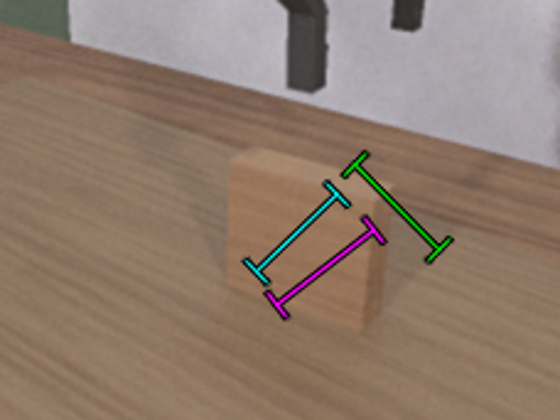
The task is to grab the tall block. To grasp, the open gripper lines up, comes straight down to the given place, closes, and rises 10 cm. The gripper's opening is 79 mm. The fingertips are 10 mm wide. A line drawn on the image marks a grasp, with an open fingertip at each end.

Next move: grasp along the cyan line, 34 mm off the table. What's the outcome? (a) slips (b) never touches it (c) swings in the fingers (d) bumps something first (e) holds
e
